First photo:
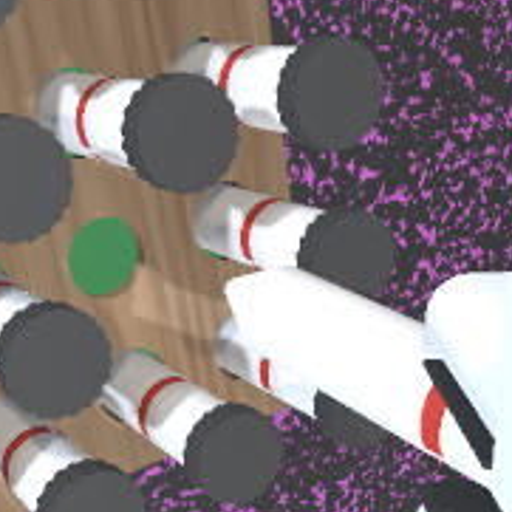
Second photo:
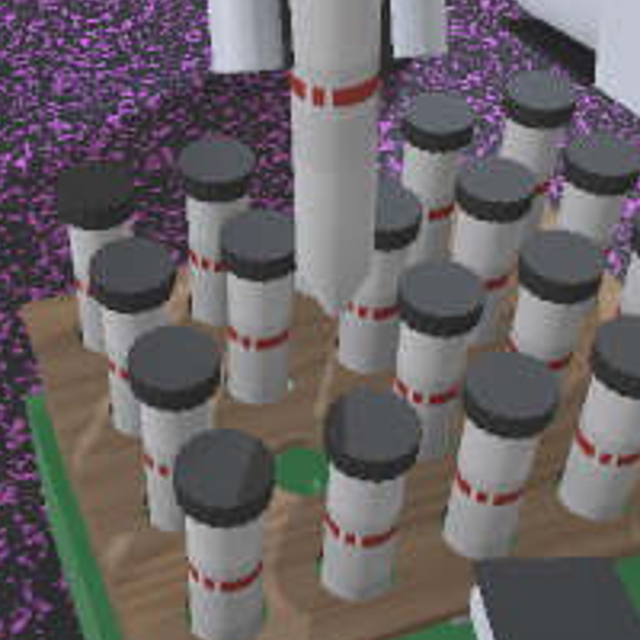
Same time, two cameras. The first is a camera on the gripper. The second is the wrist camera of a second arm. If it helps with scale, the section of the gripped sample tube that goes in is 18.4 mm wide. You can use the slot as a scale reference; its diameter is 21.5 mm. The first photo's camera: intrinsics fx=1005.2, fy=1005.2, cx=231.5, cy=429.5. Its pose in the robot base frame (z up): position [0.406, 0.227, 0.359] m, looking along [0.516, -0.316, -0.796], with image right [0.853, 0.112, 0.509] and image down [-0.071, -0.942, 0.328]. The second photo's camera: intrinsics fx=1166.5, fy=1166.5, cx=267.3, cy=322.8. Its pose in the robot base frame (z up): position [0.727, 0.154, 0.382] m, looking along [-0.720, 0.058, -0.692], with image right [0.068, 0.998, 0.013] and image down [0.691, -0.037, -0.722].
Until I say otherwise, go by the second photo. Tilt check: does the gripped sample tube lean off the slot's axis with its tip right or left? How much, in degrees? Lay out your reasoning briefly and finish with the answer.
Tip at [335, 310]
50 mm back along its center line: [334, 150]
If it were straight, that would be at [347, 145]
The difference has a component of 11.9 px left
At about 4.55 px/mm, that's 11.9 / 4.55 = 2.6 mm
Its back end leans asin(2.6 / 50) = 3° that way, so its tip points right
Answer: 3° right

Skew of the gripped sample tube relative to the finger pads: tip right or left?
right

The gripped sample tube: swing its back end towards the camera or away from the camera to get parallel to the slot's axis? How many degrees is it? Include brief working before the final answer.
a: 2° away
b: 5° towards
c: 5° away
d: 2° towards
Tip at [335, 310]
50 mm back along its center line: [334, 150]
If it were straight, that would be at [347, 145]
The difference has a component of 5.5 px towards the camera
At about 2.64 px/mm, that's 5.5 / 2.64 = 2.1 mm
Its back end leans asin(2.1 / 50) = 2° that way, so its tip points away from the camera
Answer: a
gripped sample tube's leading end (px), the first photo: [234, 288]
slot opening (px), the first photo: [107, 258]
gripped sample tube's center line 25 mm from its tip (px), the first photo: [304, 324]
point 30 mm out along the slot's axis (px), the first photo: [159, 282]
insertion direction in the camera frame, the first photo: [-0.51, -0.33, 0.80]
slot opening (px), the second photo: [304, 465]
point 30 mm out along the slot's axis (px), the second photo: [308, 394]
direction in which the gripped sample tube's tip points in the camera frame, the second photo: [0.04, 0.69, 0.72]
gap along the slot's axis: 61.7 mm
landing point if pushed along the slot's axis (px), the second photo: [323, 467]
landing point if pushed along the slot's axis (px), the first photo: [111, 237]
